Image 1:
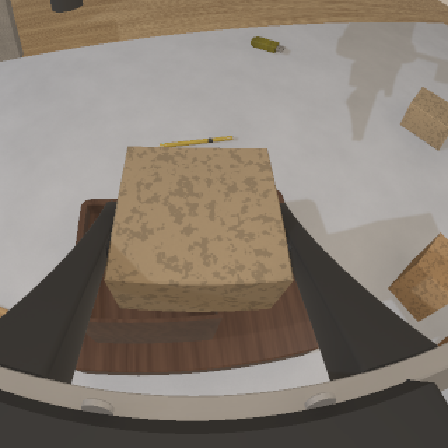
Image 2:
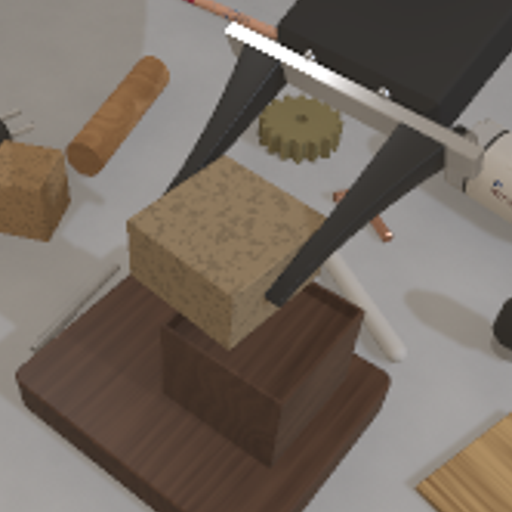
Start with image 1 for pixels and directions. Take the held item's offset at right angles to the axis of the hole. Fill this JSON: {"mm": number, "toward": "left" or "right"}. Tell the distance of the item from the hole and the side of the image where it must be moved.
{"mm": 21.0, "toward": "left"}

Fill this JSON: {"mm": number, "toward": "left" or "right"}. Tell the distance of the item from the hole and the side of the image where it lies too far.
{"mm": 21.0, "toward": "right"}

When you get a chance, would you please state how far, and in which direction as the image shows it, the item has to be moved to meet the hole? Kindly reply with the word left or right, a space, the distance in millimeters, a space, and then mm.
left 21.0 mm

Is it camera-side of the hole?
Yes.

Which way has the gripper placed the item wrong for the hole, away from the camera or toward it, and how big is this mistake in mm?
Toward the camera, 1.7 mm.

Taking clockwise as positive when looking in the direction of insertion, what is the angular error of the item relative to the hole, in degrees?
5°

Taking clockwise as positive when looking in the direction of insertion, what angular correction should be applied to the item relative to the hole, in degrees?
-5°
